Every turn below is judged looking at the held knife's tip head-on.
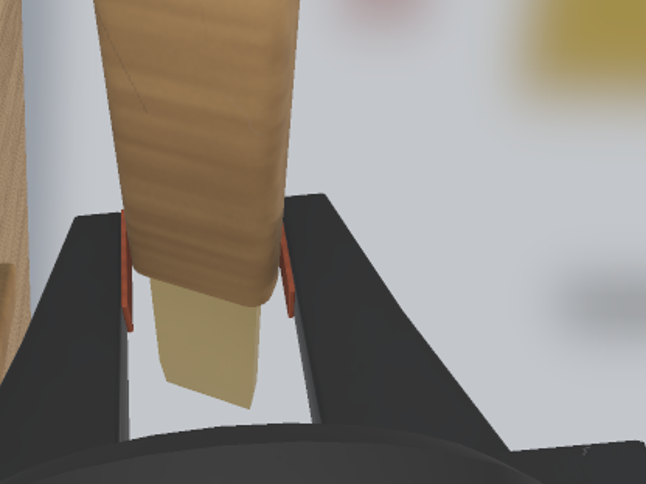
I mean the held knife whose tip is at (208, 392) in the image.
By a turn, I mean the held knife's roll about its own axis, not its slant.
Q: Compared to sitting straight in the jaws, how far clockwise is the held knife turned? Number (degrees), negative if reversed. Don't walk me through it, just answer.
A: -25
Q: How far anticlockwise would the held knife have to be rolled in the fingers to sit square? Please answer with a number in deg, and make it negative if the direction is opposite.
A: -25
